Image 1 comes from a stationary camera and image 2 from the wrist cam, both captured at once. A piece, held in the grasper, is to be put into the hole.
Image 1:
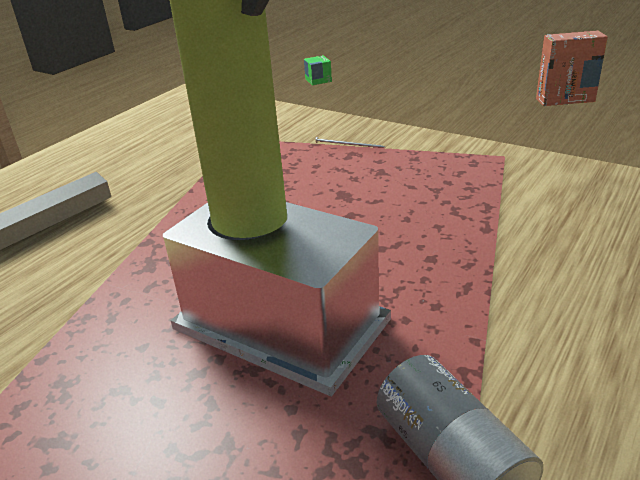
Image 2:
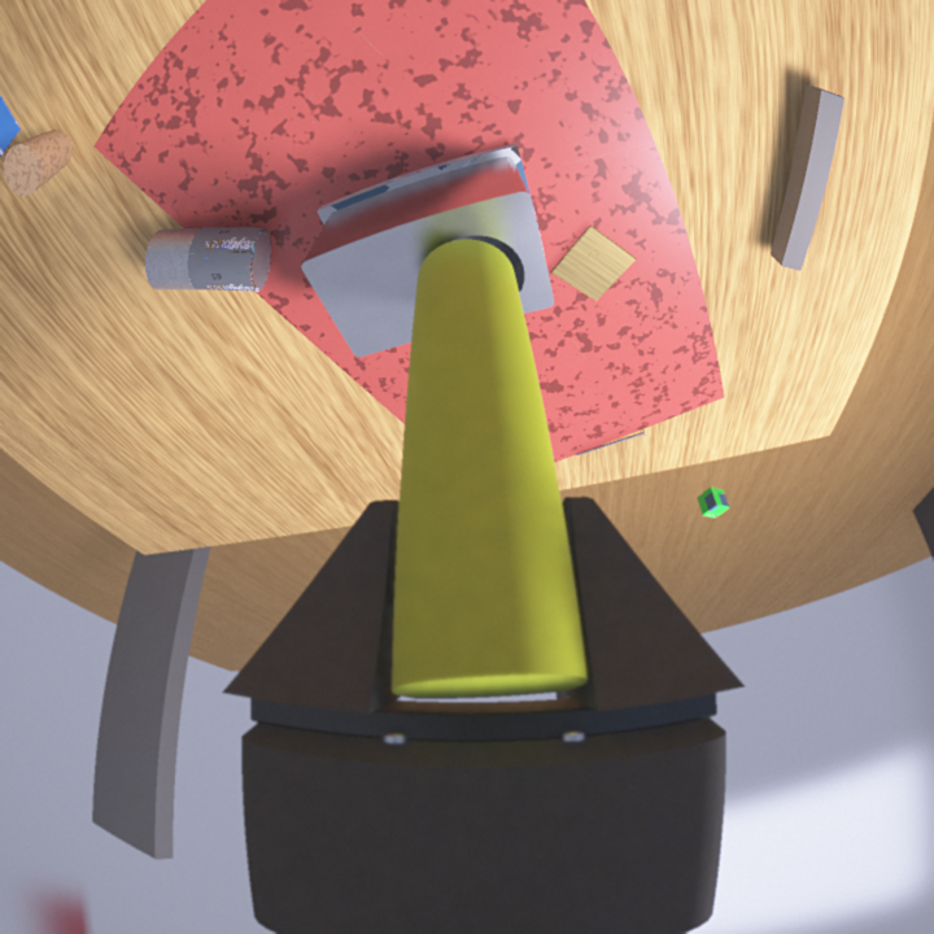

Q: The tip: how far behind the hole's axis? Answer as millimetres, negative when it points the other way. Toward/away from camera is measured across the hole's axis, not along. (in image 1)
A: -3
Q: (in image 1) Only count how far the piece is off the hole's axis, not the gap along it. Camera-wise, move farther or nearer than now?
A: Farther
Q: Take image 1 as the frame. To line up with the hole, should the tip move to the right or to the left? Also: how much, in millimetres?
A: left, 2 mm
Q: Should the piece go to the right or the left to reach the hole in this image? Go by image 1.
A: The left
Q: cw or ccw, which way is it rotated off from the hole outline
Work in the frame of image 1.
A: cw
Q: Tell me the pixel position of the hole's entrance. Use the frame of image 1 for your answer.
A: [245, 218]
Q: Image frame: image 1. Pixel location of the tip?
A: [250, 216]
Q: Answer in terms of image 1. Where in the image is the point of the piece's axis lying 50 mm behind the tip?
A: [236, 121]
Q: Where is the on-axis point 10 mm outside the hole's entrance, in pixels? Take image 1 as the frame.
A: [243, 201]
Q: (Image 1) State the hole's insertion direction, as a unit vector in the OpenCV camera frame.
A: [0.06, 0.83, 0.55]
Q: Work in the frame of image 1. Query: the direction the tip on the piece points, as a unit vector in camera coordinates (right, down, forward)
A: [0.06, 0.83, 0.55]
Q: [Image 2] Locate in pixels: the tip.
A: [466, 282]
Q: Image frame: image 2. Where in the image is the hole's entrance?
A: [476, 278]
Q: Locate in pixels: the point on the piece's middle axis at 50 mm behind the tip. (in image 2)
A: [471, 364]
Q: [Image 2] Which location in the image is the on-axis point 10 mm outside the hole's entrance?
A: [477, 291]
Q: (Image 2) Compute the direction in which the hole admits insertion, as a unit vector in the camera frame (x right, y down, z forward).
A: [-0.03, -0.81, 0.59]
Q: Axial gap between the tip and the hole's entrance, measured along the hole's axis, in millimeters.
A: 3 mm
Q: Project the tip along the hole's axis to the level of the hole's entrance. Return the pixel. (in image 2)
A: [465, 278]
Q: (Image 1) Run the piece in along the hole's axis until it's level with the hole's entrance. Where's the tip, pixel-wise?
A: [251, 221]
